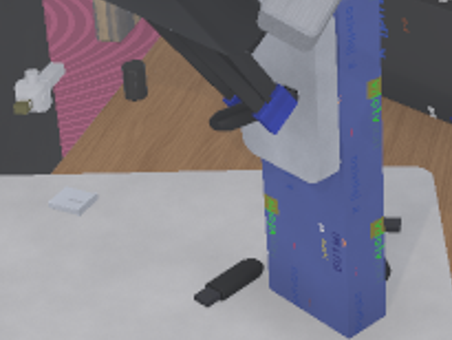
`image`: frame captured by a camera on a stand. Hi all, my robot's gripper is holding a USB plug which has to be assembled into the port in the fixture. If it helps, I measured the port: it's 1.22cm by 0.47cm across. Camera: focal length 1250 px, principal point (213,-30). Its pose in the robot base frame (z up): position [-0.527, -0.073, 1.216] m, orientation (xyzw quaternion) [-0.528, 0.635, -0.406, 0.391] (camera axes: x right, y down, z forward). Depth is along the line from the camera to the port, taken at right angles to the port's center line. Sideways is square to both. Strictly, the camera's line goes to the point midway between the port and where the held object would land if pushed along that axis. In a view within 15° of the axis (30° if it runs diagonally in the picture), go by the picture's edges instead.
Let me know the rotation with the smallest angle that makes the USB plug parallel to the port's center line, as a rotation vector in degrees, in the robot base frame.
[0, 0, 5]
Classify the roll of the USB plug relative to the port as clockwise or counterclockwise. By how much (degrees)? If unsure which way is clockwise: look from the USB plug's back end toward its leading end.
Unclear from this view: probably between 3° counterclockwise and 43° counterclockwise. I'd look again from closer, or from another side.
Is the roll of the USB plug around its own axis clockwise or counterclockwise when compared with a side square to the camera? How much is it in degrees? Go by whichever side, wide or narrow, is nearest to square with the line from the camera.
Can't tell exactly from this view: somewhere between 48° clockwise and 8° clockwise. A closer look or another angle would help.
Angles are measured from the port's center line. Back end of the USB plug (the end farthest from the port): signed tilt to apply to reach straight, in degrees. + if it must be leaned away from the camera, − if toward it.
-4°
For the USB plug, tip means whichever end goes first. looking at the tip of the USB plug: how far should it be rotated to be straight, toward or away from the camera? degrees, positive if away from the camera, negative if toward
+4°
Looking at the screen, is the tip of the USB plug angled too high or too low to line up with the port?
Too low
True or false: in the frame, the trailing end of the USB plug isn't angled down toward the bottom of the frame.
True
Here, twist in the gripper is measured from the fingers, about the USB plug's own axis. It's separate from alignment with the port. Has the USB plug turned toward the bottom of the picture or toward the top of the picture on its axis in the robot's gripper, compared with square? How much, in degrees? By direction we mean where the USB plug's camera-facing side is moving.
Can't tell exactly from this view: somewhere between 37° up and 3° down. A closer look or another angle would help.
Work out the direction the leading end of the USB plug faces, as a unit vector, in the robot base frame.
[0.45, -0.89, 0.00]
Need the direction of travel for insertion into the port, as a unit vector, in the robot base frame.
[0.53, -0.85, 0.00]
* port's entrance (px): (290,91)
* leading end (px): (292,94)
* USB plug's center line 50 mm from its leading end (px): (217,123)
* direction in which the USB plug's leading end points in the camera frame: [0.82, -0.26, 0.51]
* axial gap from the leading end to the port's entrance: 2 mm
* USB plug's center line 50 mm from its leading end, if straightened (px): (222,126)
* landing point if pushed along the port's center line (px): (294,93)
